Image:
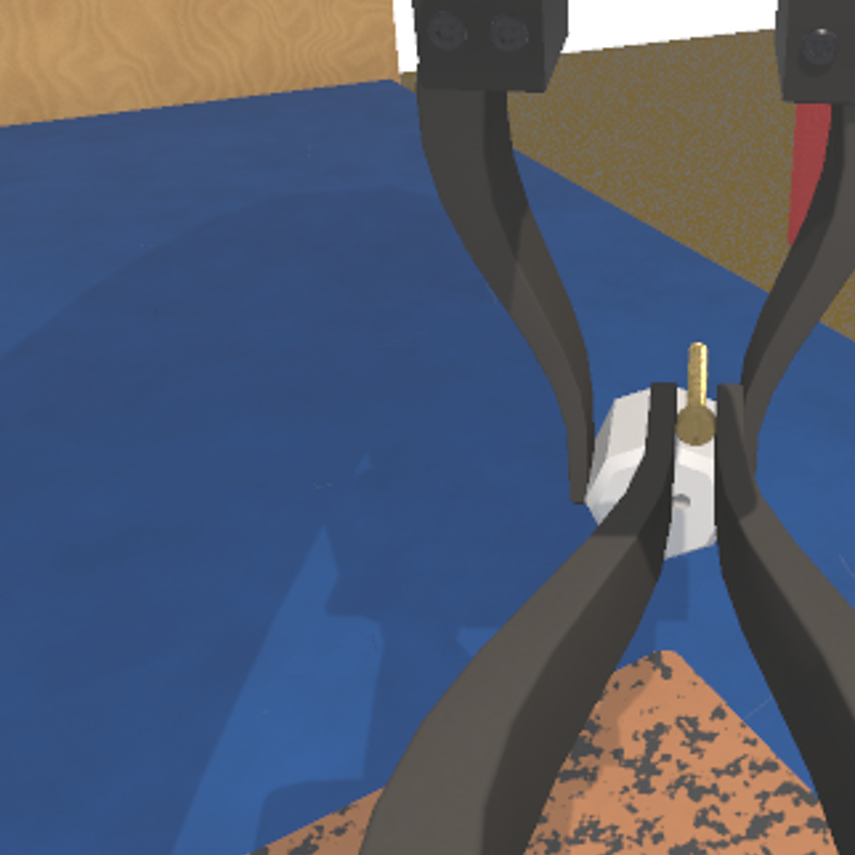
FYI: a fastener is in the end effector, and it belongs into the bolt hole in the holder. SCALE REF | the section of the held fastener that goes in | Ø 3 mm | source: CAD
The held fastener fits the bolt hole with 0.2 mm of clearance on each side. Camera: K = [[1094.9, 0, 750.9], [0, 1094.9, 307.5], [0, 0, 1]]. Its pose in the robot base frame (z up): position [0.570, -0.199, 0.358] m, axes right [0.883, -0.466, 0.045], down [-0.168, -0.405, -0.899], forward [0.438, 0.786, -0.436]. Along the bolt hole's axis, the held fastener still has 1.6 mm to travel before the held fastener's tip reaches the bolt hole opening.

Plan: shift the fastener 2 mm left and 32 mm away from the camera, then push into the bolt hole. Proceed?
Yes. It's already straight, so go ahead.
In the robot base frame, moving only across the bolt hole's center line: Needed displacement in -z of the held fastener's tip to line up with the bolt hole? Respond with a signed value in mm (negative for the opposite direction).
32
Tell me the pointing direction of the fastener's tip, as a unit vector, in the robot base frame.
[0.44, 0.90, 0.05]
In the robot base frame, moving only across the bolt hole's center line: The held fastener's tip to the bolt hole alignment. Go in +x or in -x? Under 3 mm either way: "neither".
neither
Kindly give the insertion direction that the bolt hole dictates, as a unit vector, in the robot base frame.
[0.44, 0.90, 0.05]
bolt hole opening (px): [680, 502]
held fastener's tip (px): [698, 349]
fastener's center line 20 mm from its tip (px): [695, 422]
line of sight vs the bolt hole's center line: 39 degrees
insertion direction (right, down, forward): [-0.03, -0.48, 0.87]
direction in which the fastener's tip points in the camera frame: [-0.03, -0.48, 0.87]
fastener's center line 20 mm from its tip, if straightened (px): [695, 422]
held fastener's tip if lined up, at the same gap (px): [680, 508]
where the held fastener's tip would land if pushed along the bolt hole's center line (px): [698, 344]
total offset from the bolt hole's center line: 32 mm
